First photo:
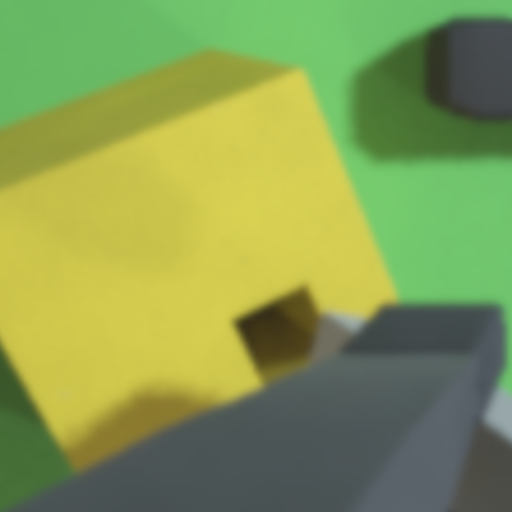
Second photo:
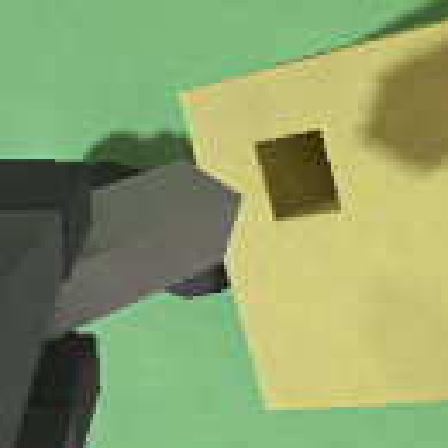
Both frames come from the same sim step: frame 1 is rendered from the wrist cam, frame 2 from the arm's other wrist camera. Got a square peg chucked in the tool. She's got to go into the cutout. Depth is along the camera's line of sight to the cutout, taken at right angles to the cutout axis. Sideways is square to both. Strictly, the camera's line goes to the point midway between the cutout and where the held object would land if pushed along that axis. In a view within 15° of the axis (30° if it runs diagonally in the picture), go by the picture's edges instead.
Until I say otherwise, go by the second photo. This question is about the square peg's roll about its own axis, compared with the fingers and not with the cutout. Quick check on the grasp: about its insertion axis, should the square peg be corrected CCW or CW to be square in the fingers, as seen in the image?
CCW

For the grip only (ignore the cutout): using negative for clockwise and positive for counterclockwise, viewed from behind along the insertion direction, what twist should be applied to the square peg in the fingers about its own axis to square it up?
19°

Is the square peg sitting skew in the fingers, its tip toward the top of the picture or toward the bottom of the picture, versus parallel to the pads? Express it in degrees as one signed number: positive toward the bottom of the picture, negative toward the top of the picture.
0

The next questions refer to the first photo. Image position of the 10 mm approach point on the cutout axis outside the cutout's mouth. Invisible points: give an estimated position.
(306, 354)

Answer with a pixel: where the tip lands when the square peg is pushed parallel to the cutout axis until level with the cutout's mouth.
(309, 324)

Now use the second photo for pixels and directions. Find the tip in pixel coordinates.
(203, 210)

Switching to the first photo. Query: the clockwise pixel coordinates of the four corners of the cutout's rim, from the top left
(230, 321), (305, 284), (335, 351), (263, 389)

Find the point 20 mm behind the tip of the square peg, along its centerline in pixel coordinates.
(404, 393)

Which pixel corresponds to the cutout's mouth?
(284, 337)

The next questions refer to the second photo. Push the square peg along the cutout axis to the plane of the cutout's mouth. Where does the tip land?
(275, 180)

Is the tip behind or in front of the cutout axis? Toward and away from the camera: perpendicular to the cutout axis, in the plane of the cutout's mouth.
Behind

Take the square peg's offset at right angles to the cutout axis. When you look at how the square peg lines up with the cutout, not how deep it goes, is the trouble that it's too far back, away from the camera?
Yes

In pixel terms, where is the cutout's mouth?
(297, 176)

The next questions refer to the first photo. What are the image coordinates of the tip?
(349, 353)

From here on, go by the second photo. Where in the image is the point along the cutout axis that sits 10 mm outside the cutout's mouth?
(257, 192)

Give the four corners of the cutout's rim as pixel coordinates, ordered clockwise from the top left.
(255, 143), (319, 129), (341, 209), (276, 220)

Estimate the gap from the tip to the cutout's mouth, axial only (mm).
17 mm

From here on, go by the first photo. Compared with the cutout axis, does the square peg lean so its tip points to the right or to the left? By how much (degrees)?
0°

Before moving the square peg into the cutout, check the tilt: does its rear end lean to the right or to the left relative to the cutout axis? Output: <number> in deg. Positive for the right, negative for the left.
0
